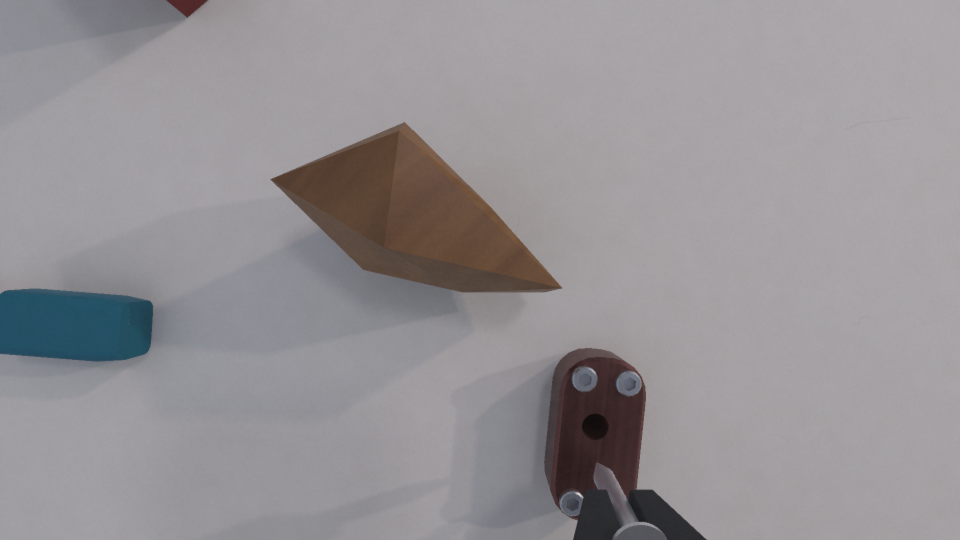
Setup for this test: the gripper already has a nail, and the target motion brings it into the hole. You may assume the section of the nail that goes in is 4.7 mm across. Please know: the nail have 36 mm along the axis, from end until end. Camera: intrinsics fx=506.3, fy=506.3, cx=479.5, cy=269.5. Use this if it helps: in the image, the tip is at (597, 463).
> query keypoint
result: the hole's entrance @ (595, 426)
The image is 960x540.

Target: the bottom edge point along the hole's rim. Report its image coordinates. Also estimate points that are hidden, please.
(595, 439)
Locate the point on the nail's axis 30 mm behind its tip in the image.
(631, 534)
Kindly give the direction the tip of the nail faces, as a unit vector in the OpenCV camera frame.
[0.02, -0.05, 1.00]
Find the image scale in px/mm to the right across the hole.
4.0
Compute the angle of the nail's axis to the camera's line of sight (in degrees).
25.9°
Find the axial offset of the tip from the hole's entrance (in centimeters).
0.32 cm
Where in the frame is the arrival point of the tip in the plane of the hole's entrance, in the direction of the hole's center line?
(594, 458)
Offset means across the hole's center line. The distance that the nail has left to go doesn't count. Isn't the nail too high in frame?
No
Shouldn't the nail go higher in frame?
Yes
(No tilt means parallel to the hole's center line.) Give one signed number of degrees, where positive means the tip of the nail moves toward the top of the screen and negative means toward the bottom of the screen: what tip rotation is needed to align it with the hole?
-1.5
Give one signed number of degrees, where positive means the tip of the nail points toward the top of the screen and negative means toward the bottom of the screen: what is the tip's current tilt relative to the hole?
1.5
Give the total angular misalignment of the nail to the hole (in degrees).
2.0°
